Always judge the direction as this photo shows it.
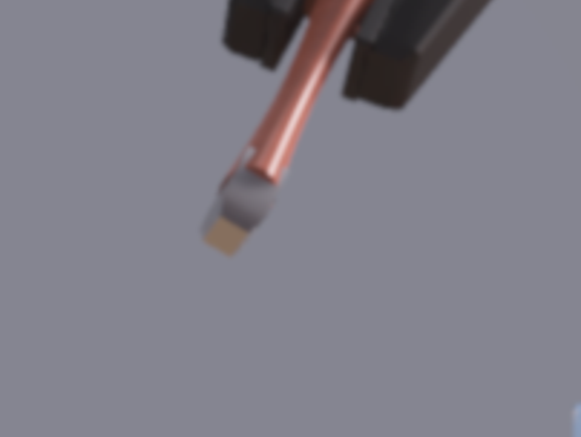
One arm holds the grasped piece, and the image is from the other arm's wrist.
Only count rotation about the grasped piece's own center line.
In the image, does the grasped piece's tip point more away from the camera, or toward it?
toward
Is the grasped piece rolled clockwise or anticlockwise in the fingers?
clockwise
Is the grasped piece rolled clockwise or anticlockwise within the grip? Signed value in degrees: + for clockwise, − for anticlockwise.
+16
